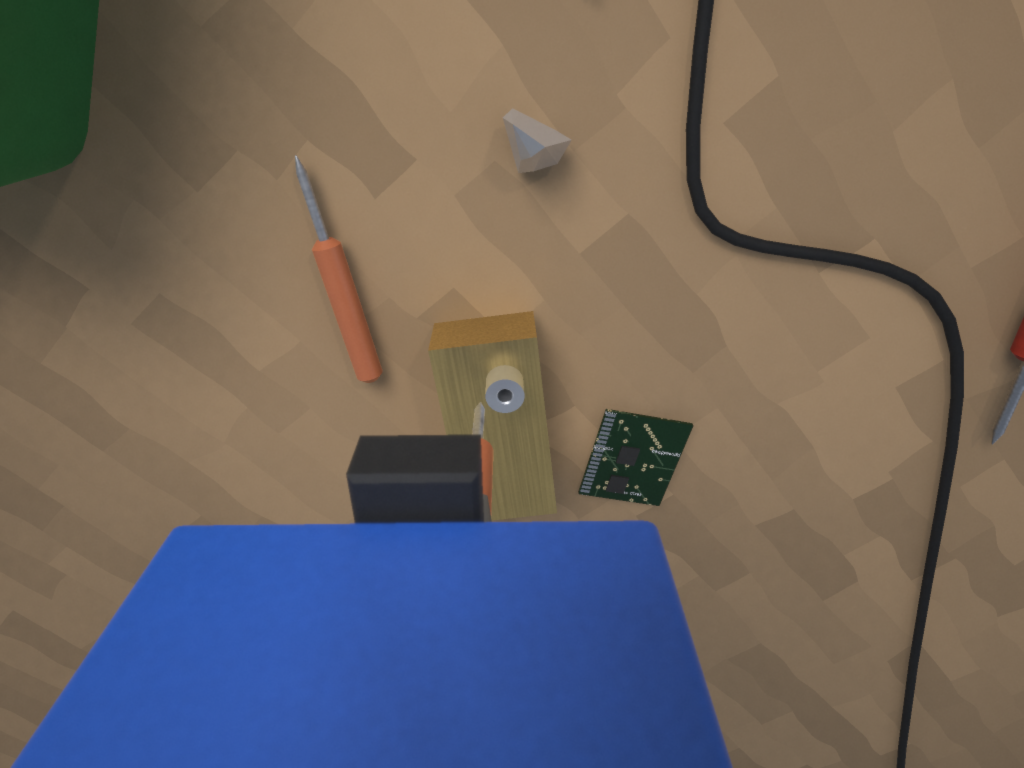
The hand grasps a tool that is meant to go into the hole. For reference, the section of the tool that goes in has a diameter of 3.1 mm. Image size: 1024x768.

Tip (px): (480, 402)
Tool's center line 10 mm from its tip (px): (479, 419)
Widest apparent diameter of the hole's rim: 15 px
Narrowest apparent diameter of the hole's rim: 13 px
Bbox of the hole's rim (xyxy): [497, 389, 512, 402]
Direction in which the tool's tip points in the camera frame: [-0.01, -0.46, 0.89]

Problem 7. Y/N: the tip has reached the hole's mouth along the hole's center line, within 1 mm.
No
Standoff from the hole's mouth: 3 mm
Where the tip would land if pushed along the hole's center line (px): (480, 397)
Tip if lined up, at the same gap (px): (505, 401)

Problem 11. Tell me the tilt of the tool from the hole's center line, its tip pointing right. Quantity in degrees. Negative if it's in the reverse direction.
0.9

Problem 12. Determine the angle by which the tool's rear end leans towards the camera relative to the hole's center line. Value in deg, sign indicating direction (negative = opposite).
2.5

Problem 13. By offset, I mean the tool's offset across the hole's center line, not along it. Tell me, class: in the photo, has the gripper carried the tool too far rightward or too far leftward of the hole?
It has carried it too far leftward.

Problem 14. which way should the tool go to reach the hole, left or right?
right
